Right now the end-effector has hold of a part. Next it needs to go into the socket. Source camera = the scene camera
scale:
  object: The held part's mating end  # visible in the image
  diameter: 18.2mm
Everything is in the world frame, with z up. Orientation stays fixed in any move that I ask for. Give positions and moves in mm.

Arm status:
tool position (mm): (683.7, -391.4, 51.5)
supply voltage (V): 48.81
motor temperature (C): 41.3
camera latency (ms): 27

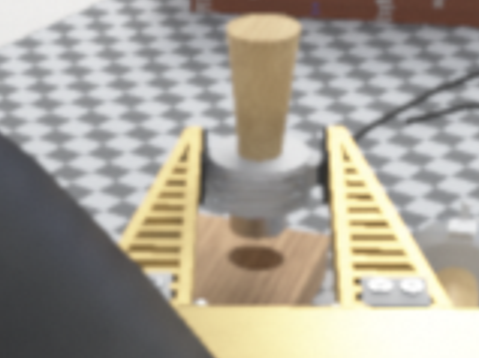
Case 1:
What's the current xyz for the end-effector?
(683.7, -391.4, 51.5)
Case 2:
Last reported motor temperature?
41.3 C
